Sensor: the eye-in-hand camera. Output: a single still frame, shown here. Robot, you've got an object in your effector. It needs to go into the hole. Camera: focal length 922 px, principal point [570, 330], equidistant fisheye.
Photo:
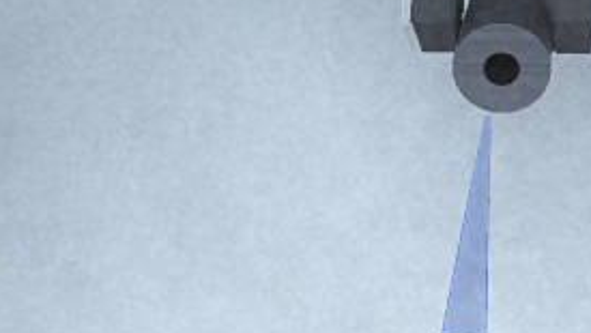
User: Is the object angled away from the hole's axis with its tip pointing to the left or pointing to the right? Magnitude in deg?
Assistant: Left, 1°
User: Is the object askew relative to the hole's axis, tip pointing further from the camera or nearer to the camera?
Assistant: Nearer
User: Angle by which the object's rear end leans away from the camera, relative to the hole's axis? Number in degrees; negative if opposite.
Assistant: 3
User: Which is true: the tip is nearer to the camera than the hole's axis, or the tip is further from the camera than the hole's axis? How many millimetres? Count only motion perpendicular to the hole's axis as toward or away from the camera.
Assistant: Nearer, 1.3 mm
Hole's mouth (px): [501, 69]
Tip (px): [487, 118]
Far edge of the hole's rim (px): [499, 85]
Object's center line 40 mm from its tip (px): [467, 306]
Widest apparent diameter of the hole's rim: 37 px
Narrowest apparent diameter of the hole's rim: 33 px
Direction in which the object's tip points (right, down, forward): [-0.01, -0.69, 0.73]
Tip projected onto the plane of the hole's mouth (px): [496, 61]
